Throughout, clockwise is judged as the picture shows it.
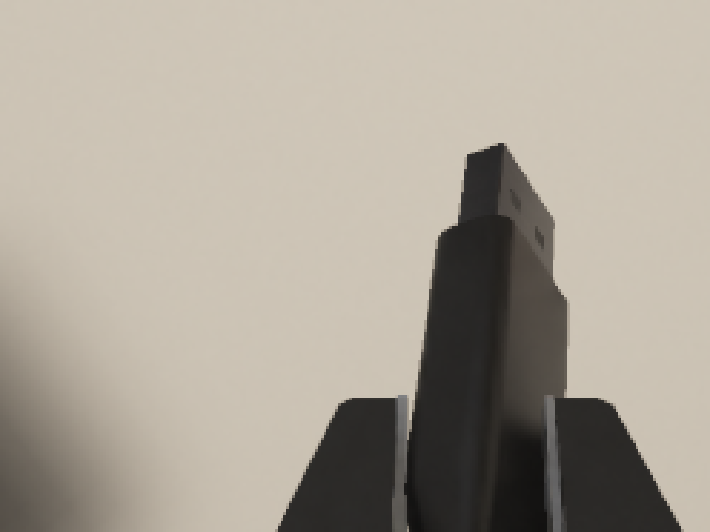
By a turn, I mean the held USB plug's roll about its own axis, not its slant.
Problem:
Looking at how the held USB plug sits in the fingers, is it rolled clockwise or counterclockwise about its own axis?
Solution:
Counterclockwise

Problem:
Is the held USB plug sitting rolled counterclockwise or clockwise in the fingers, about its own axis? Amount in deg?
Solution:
Counterclockwise, 29°
